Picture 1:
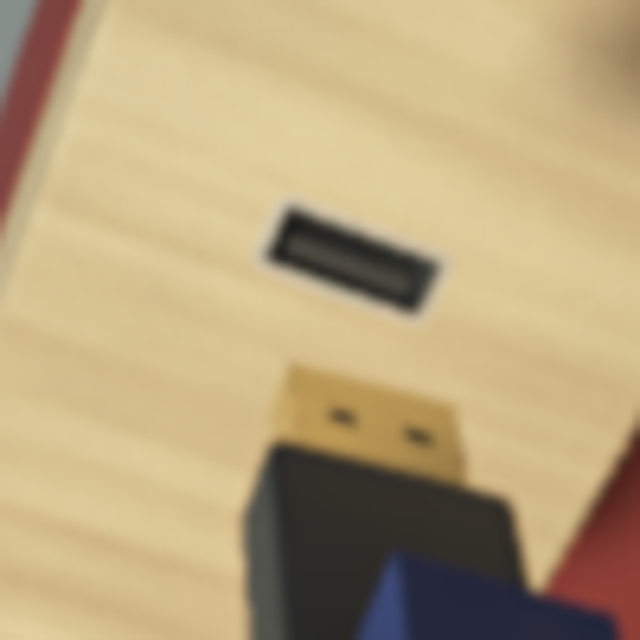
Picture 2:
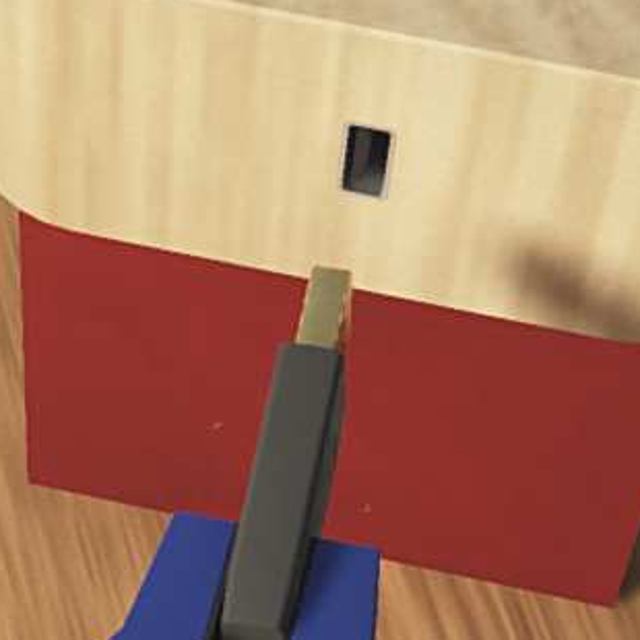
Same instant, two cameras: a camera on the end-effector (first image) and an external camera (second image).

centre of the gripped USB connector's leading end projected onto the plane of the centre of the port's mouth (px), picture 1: x=356, y=263
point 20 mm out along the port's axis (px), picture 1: x=359, y=407
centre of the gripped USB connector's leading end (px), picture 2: x=332, y=295
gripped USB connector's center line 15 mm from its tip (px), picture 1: x=381, y=535
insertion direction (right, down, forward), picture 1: [-0.05, -0.67, 0.74]
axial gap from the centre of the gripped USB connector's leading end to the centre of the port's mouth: 20.0 mm
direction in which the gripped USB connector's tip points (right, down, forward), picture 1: [-0.10, -0.66, 0.74]
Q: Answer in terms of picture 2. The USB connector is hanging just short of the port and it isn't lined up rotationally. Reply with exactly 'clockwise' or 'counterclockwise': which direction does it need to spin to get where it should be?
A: clockwise
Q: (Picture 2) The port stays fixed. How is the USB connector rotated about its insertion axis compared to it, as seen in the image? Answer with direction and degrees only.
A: counterclockwise 4 degrees
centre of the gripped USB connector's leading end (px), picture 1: x=363, y=408
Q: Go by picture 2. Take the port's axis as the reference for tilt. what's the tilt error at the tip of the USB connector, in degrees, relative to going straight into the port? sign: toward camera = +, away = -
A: +3°
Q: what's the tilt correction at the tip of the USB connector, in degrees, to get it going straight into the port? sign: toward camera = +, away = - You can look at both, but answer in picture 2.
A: -3°
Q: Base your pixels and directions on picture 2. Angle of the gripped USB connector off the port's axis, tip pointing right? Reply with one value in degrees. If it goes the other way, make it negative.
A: -1
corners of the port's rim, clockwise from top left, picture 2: x=348, y=123, x=391, y=131, x=382, y=197, x=340, y=189
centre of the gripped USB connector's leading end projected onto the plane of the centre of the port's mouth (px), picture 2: x=365, y=162
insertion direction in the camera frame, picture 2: [0.24, -0.80, 0.54]
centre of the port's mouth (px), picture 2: x=365, y=161
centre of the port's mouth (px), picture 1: x=353, y=261
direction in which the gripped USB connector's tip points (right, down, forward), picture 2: [0.22, -0.83, 0.51]
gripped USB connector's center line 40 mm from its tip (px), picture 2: x=265, y=600
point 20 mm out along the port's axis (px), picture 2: x=332, y=294
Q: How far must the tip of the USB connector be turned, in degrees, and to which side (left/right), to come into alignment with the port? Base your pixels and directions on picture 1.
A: 3 degrees, right
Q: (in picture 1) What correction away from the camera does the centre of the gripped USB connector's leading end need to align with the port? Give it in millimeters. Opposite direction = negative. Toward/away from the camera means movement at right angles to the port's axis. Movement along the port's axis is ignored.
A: -0.1
